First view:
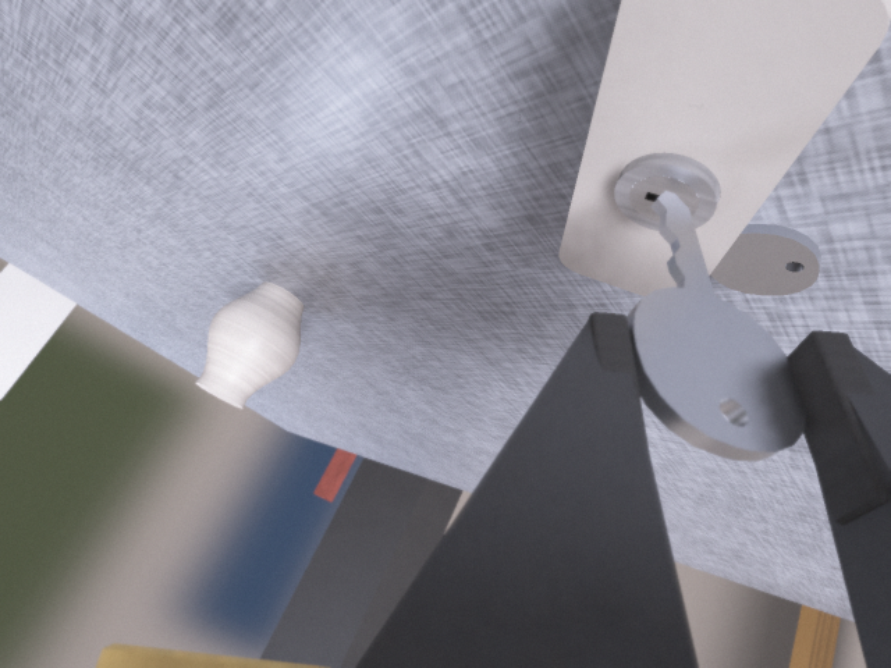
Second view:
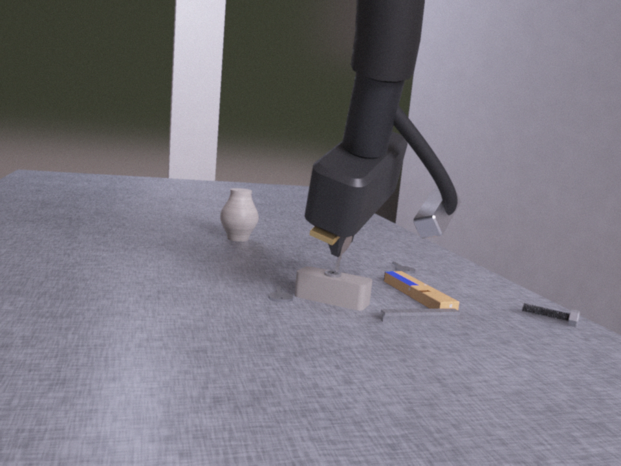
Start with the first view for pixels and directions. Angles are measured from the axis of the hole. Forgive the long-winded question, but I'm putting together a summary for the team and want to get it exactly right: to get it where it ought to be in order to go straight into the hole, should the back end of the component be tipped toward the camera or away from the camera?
Away
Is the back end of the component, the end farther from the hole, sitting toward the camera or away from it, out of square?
Toward the camera
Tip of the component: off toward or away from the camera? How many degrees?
Away, 12.5°
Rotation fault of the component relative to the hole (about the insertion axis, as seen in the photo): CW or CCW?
CW
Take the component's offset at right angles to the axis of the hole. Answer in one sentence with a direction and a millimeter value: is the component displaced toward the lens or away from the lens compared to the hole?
It is displaced 3.6 mm toward the lens.
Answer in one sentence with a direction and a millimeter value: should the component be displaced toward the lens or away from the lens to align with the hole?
It should be displaced 3.6 mm away from the lens.
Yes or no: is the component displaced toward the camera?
Yes
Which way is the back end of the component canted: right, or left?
It's canted right.
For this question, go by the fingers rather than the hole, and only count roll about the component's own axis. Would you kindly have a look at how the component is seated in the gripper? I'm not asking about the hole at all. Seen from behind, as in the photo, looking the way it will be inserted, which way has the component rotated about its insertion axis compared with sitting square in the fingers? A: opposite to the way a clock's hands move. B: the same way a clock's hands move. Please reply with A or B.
B
